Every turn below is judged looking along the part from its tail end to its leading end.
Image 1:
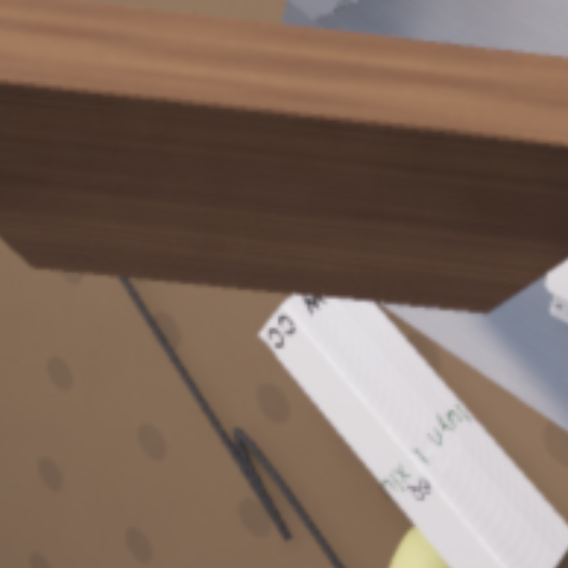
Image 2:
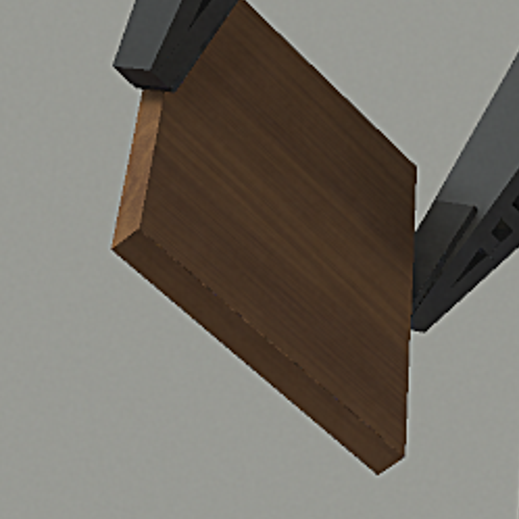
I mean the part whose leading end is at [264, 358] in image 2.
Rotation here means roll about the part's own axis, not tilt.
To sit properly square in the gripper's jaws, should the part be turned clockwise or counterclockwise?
Counterclockwise
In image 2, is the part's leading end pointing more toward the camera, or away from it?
Toward
